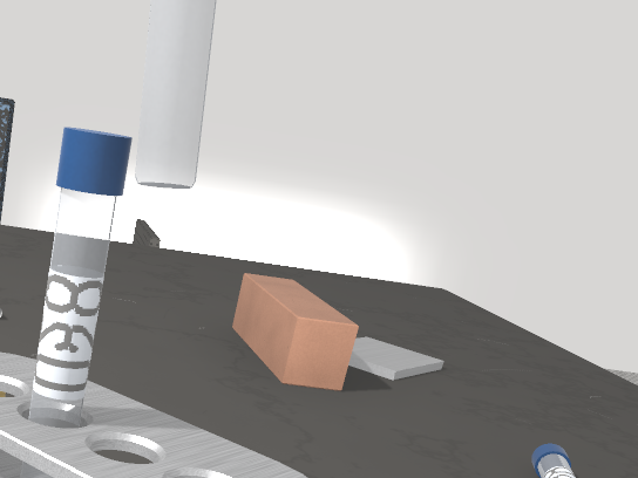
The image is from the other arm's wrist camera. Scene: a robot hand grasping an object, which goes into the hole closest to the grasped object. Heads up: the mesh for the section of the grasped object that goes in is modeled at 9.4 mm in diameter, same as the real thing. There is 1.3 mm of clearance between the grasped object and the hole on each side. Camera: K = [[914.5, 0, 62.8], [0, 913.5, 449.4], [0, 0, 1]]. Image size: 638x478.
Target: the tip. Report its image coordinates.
(164, 185)
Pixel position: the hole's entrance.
(125, 447)
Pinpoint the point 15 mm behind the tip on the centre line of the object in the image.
(175, 81)
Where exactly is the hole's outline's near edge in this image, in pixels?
(123, 460)
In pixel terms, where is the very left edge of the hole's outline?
(90, 441)
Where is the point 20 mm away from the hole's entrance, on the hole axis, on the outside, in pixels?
(146, 334)
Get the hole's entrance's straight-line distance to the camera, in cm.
15.6 cm
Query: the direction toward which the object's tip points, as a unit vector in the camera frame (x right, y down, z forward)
[-0.07, 0.93, 0.36]
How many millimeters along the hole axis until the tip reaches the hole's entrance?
43 mm
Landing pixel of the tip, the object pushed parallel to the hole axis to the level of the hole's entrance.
(117, 443)
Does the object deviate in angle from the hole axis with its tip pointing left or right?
right
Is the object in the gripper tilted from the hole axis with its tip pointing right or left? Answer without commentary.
right
